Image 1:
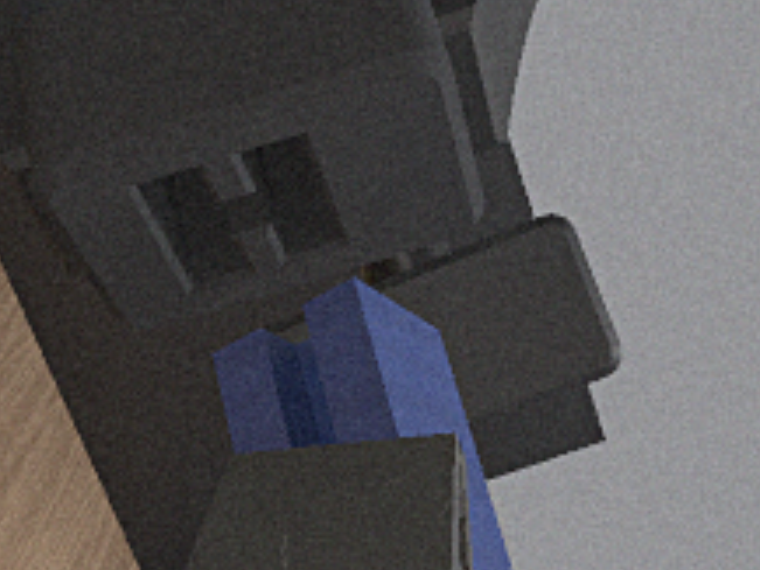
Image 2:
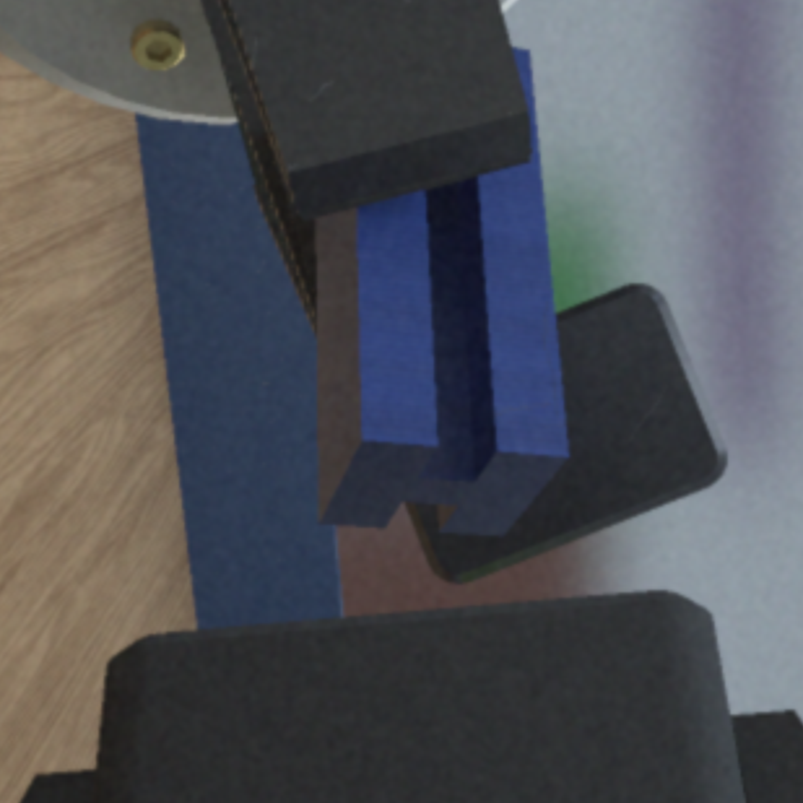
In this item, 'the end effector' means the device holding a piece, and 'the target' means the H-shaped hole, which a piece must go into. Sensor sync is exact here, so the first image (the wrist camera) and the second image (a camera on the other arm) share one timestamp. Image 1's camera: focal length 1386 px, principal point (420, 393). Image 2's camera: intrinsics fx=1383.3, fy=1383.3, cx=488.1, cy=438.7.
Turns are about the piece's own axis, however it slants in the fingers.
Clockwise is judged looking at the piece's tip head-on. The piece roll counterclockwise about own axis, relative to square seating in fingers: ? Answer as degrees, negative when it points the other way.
-21
